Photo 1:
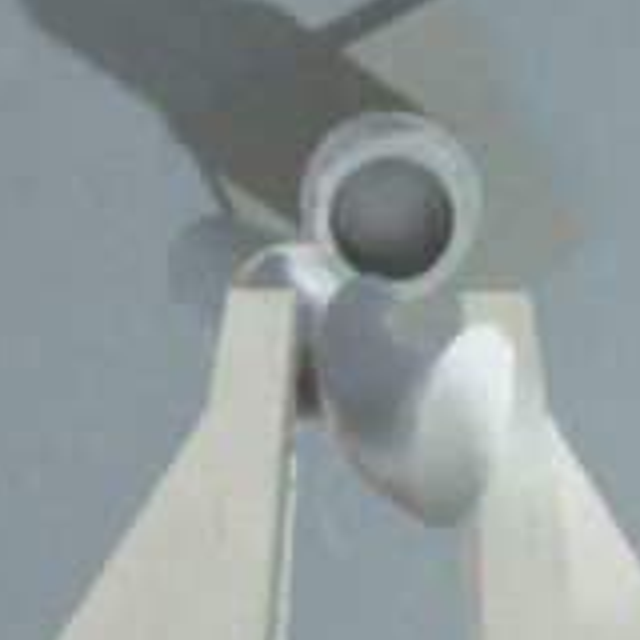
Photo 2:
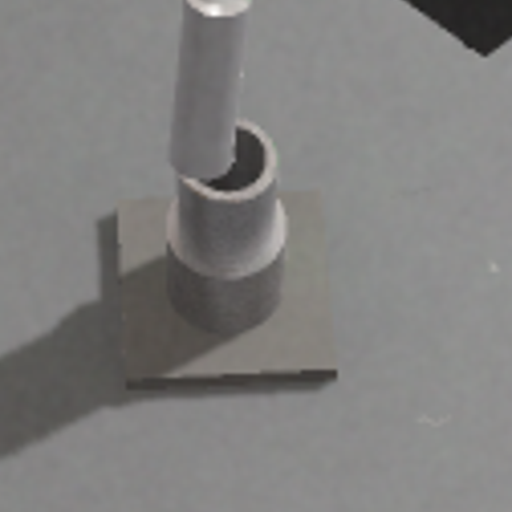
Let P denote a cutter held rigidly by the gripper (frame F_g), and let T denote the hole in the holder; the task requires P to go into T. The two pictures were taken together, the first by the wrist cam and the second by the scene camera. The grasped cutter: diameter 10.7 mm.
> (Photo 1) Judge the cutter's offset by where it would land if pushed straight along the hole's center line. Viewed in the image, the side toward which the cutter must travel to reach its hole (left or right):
Right

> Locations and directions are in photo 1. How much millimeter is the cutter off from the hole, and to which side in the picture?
17 mm to the left

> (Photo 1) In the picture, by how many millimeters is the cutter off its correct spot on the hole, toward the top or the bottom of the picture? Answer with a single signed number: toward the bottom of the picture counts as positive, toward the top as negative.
+2 mm

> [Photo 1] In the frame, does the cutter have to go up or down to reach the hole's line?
It has to go up in the frame.

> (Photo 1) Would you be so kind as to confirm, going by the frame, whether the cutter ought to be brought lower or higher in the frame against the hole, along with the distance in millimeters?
Higher, 2 mm

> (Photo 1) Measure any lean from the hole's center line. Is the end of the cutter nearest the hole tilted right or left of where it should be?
left

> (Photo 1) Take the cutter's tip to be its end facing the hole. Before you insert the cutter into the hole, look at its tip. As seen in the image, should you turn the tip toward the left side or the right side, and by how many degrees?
The right side, 13 degrees
